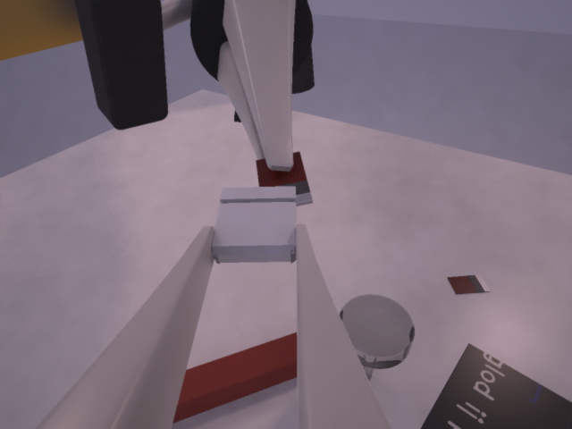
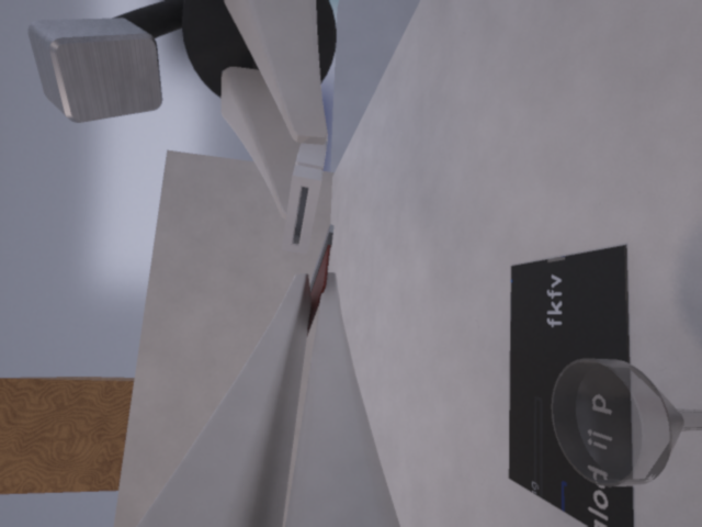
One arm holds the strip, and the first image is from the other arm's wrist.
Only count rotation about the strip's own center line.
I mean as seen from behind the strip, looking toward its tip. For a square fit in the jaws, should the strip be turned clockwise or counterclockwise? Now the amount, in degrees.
counterclockwise, 22 degrees
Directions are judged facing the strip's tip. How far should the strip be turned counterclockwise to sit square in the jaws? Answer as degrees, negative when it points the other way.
-22
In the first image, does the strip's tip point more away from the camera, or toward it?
toward
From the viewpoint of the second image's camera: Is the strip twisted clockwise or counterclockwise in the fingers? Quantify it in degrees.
clockwise, 22 degrees
